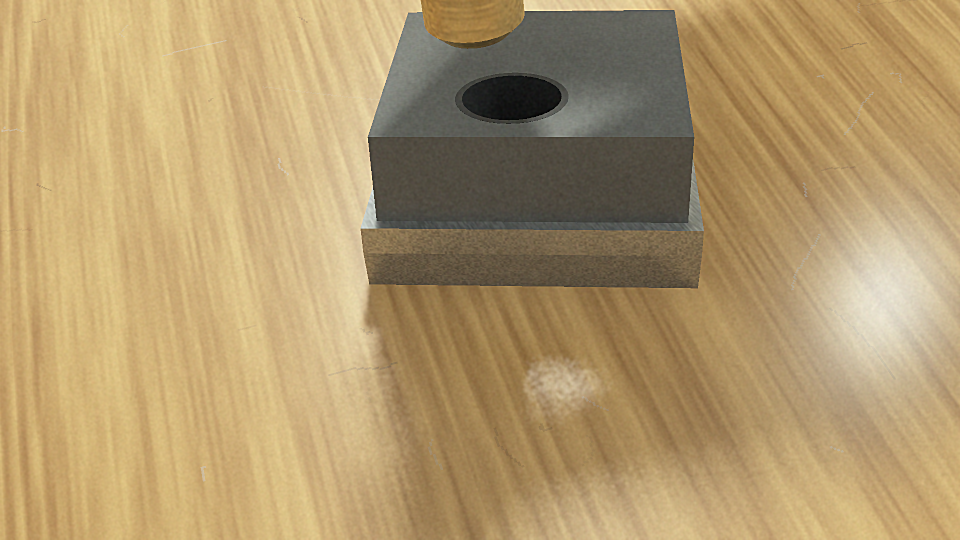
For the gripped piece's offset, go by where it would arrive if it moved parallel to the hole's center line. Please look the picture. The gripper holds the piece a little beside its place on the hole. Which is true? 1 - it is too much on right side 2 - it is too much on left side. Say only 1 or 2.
2
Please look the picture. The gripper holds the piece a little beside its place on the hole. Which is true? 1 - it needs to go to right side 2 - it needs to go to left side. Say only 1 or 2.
1
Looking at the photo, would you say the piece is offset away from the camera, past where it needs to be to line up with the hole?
Yes
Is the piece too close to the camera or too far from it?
Too far
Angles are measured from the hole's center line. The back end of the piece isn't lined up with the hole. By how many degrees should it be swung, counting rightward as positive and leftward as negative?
+4°
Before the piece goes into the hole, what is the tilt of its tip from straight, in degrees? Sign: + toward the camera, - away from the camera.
-5°
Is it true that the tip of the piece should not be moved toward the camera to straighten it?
No
